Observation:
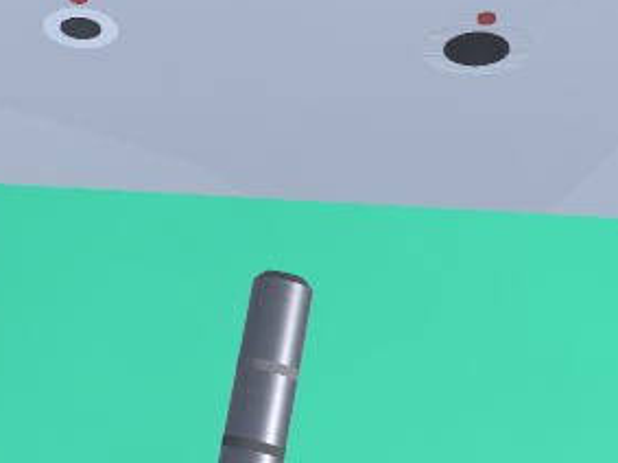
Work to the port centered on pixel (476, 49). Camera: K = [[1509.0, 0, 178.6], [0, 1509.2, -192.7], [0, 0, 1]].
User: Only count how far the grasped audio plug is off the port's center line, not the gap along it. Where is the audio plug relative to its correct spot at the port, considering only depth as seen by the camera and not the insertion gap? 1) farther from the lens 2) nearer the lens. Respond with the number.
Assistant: 1

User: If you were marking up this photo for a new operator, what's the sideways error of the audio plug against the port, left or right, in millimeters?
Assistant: Left, 21.0 mm

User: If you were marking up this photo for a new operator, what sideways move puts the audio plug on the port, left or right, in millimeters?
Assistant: Right, 21.0 mm

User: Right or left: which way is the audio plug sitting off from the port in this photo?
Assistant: left

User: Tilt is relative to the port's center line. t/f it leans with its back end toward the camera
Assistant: false

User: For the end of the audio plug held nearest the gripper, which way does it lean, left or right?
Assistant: left

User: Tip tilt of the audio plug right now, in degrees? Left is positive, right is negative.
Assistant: -10.9°
